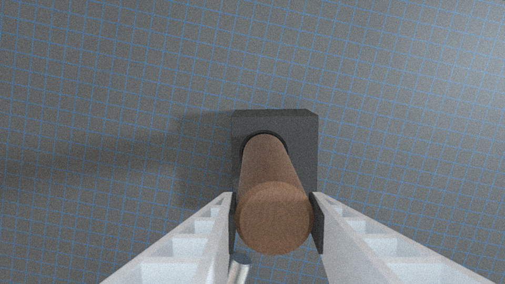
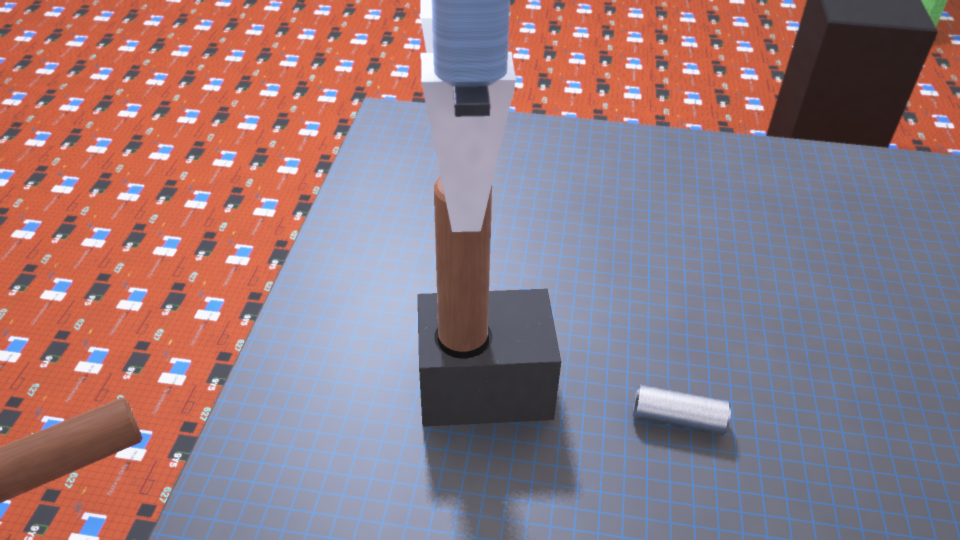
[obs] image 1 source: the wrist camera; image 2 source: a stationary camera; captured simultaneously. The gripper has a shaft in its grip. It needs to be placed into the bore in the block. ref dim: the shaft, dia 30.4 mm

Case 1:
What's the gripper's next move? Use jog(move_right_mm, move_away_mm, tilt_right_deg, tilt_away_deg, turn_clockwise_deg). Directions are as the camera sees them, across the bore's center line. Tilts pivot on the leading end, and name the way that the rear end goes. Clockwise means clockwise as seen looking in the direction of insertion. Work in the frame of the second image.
jog(0.2, -0.3, 0, 0, 0)
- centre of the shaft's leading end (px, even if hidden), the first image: (264, 154)
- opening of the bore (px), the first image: (263, 154)
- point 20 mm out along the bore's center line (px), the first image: (264, 160)
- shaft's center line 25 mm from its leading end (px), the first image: (265, 162)
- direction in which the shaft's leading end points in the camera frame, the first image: [0.00, -0.18, 0.98]
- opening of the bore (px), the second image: (463, 336)
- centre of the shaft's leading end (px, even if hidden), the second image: (463, 334)
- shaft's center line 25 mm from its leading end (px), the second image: (463, 306)
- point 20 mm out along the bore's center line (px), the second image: (463, 314)
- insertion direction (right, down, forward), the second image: [-0.01, 0.73, 0.68]
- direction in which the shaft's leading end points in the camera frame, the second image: [-0.01, 0.73, 0.69]
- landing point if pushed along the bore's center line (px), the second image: (463, 336)
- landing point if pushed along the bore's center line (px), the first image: (264, 153)
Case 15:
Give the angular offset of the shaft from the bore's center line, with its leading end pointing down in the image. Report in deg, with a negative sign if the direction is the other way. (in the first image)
0
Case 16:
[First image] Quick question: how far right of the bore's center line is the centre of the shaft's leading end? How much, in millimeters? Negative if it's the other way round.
0
